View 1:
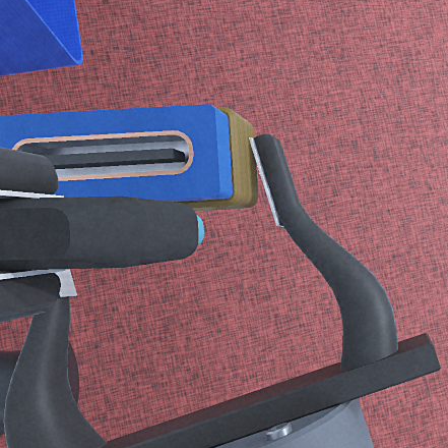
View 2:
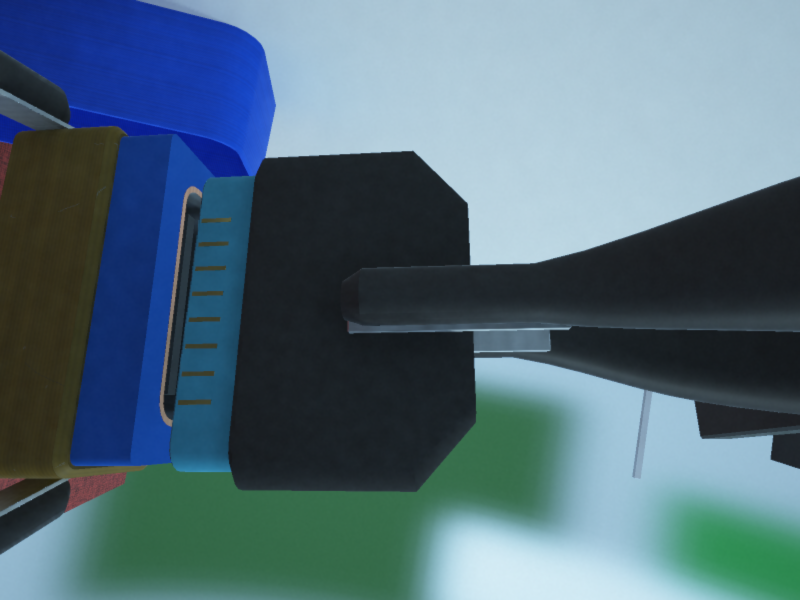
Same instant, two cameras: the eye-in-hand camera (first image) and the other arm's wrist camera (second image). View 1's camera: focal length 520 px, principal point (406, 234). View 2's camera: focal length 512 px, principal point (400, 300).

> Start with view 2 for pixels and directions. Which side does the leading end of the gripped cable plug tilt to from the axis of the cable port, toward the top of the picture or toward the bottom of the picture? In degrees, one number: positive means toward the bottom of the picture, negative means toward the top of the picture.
0
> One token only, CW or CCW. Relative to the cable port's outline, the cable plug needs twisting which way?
CCW
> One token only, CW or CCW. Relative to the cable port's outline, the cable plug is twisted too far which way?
CW
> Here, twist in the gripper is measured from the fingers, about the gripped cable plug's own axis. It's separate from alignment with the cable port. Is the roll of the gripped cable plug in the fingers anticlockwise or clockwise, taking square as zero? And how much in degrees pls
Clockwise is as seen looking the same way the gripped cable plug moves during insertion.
Anticlockwise, 1°
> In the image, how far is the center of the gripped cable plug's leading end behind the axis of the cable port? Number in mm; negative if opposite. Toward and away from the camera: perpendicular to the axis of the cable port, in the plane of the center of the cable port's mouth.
-16.4
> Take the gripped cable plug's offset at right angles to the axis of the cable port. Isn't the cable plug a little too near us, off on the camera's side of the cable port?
Yes
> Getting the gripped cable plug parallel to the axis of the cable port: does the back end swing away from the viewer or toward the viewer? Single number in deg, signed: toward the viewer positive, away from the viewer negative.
0
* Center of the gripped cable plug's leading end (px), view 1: (109, 232)
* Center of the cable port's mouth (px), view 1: (102, 156)
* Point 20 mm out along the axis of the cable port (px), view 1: (31, 139)
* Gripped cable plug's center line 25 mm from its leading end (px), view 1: (4, 234)
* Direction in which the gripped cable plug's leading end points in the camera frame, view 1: [-0.02, -0.01, 1.00]
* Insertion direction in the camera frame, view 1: [-0.02, -0.01, 1.00]
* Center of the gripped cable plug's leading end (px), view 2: (200, 315)
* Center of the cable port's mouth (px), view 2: (187, 301)
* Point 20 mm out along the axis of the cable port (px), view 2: (319, 298)
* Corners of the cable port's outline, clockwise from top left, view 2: (188, 185), (208, 205), (186, 420), (160, 418)
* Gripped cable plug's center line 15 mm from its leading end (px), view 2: (328, 312)
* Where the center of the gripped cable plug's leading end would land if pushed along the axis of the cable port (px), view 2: (117, 316)
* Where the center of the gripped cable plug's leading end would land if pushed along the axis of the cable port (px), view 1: (137, 232)
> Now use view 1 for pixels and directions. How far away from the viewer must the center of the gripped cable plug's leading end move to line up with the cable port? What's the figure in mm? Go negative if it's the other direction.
8.6
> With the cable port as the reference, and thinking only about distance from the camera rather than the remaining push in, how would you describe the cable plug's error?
Closer to the camera than the target
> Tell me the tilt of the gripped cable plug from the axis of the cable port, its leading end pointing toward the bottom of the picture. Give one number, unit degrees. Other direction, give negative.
0
